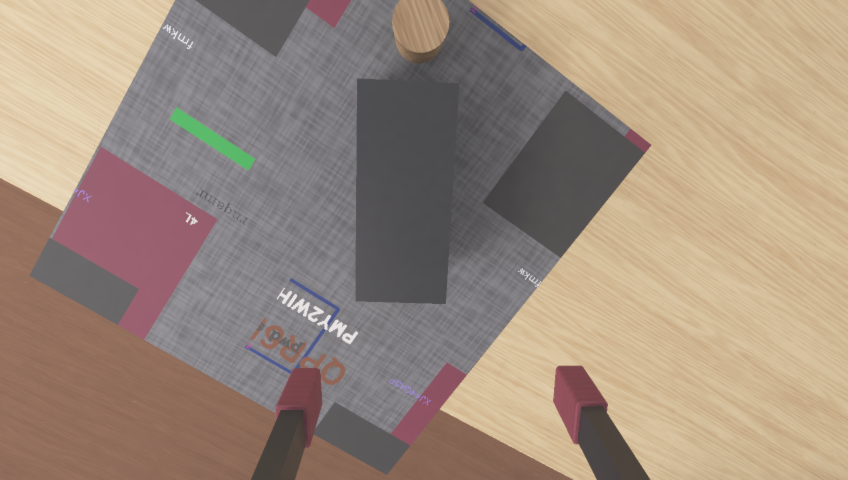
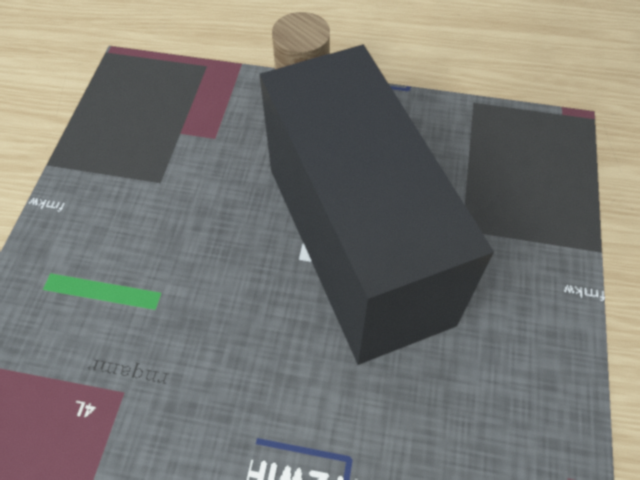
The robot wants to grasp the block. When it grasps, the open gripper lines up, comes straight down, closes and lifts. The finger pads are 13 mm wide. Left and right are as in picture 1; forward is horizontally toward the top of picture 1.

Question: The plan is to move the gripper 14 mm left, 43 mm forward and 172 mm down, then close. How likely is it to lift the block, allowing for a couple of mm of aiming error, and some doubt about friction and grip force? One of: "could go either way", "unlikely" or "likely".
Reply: likely
